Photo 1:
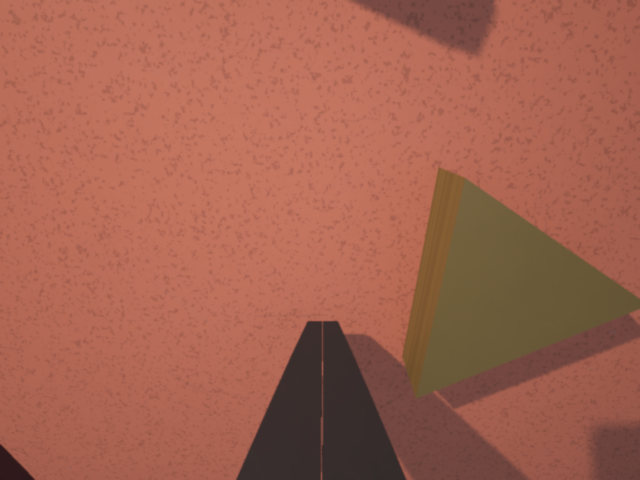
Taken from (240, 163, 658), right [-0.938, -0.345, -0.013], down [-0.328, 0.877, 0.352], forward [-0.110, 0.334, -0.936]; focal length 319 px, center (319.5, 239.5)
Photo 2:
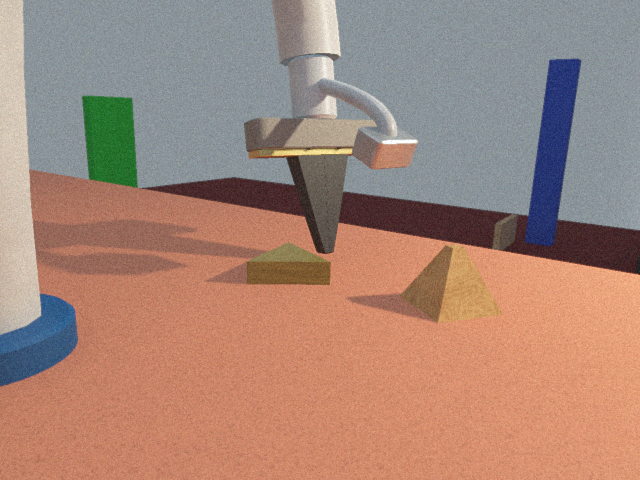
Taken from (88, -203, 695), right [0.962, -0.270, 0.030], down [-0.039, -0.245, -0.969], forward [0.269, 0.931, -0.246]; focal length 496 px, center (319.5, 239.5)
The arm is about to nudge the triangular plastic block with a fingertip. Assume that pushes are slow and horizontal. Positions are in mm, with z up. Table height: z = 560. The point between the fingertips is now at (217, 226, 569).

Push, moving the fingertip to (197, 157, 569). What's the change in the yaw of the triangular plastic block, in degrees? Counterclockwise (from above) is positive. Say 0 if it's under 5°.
-22
